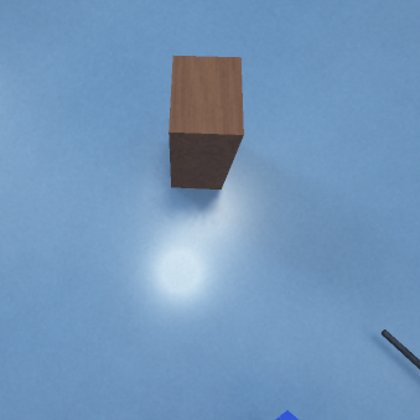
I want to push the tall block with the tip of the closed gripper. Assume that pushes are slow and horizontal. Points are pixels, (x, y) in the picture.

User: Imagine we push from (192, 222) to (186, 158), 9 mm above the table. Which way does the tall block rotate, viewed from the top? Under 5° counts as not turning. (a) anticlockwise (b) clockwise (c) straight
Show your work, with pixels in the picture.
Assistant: In the picture, it goes mostly up.
The center of mass is at (200, 132). Projected to the push's height, it's at (197, 153).
The push's line passes left of the center of mass.
Pushing up, left of the center of mass, turns it clockwise.
Answer: b
